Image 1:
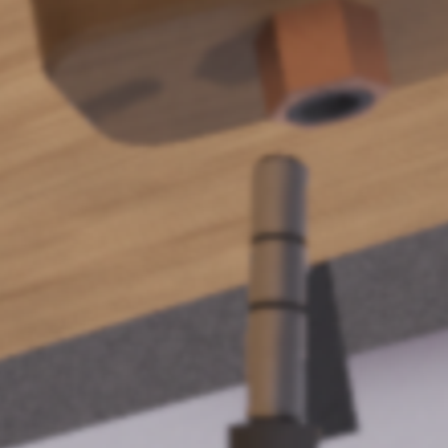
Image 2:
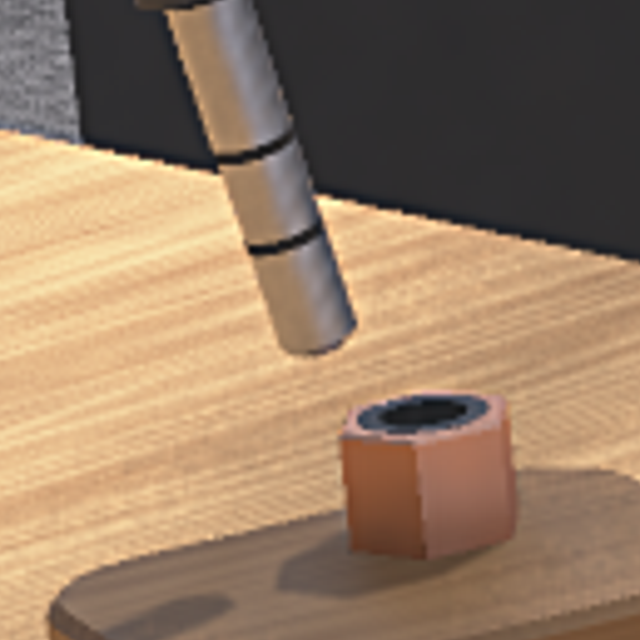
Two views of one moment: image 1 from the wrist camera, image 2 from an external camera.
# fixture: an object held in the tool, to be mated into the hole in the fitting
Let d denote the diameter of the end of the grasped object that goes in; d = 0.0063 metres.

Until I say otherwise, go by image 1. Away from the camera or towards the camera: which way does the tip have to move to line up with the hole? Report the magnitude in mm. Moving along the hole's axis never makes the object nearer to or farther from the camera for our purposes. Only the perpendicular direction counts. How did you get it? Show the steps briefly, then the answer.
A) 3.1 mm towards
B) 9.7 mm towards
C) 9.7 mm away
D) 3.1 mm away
Image 1: tip at (280, 160), hole at (330, 106)
Image 2: tip at (322, 346), hole at (423, 414)
Let g be the gap along the axis, d the offset away from image 1's camera, and s the offset to the right in image 1
s ≈ -6.6 mm
In image 1 it looks 4.5 mm out along the axis: 0.94 g + 0.34 d + 0.01 s = 4.5
In image 2 it looks 6.0 mm out along the axis: 0.96 g - 0.26 d + 0.08 s = 6.0
Solving: g = 6.0 mm, d = -3.1 mm
So: D
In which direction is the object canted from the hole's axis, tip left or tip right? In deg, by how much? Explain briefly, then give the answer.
Tip at (280, 160)
30 mm back along its center line: (273, 428)
If it were straight, that would be at (329, 423)
The difference has a component of 55.8 px left
At about 9.12 px/mm, that's 55.8 / 9.12 = 6.1 mm
Its back end leans asin(6.1 / 30) = 12° that way, so its tip points right
So: 12° right
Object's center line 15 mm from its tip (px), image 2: (262, 167)
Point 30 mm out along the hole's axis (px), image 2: (381, 32)
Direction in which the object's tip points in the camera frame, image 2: [0.29, 0.88, 0.37]
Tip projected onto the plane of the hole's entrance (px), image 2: (330, 420)
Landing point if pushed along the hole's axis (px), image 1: (270, 109)
